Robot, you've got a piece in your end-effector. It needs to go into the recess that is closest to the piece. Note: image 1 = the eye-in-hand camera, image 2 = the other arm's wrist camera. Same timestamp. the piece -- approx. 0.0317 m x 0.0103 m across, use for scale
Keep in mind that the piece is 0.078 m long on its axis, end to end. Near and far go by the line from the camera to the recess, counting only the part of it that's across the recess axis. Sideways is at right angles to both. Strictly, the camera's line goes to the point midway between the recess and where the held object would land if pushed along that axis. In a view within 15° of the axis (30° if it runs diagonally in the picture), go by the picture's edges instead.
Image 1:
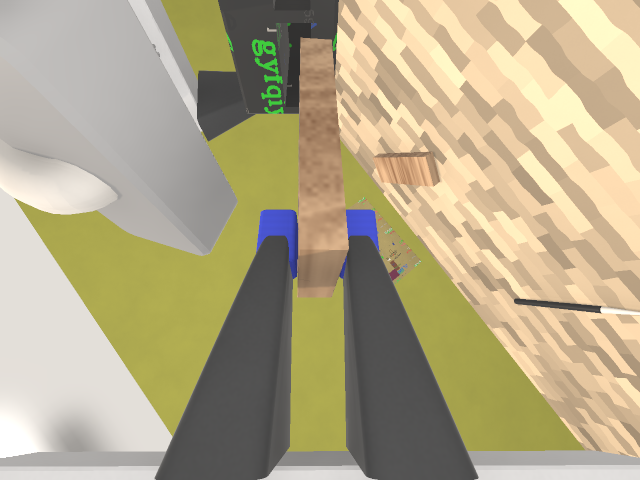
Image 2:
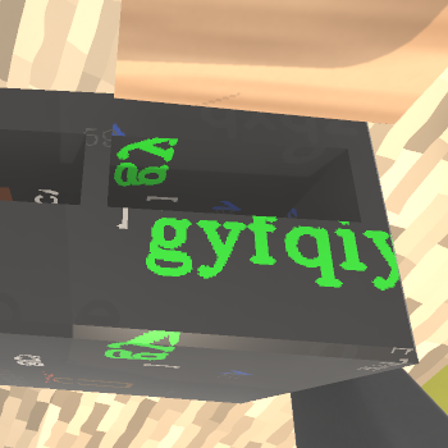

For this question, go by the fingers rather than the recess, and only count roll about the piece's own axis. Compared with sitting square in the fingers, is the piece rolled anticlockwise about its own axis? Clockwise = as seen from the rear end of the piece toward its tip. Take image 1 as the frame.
No

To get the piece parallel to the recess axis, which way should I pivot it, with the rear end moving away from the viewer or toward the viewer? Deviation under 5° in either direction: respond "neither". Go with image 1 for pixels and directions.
neither

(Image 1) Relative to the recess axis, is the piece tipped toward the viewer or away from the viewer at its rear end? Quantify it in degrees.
1° toward

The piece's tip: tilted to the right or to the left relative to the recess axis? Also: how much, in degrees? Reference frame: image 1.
1° left

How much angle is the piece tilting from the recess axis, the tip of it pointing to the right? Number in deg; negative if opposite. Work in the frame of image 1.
-1

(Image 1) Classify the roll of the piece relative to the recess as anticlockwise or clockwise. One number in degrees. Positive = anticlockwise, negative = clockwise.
-4

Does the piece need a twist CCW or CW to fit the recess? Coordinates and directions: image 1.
It needs a 4° twist CCW.

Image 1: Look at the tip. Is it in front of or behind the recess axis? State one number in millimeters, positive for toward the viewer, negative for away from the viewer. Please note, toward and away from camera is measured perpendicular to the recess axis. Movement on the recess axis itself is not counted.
1

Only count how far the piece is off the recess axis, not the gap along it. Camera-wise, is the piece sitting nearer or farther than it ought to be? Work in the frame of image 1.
nearer
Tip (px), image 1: [313, 83]
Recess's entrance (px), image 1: [296, 70]
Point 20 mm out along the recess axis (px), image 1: [294, 104]
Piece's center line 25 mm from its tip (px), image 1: [314, 130]
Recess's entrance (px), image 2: [230, 176]
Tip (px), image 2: [249, 80]
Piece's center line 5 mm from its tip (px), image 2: [267, 38]
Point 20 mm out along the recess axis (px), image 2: [313, 31]
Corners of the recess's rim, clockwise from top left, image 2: [111, 135], [347, 148], [361, 222], [107, 206]
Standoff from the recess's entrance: 9 mm
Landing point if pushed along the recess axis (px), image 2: [222, 137]
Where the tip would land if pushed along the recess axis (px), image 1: [313, 68]
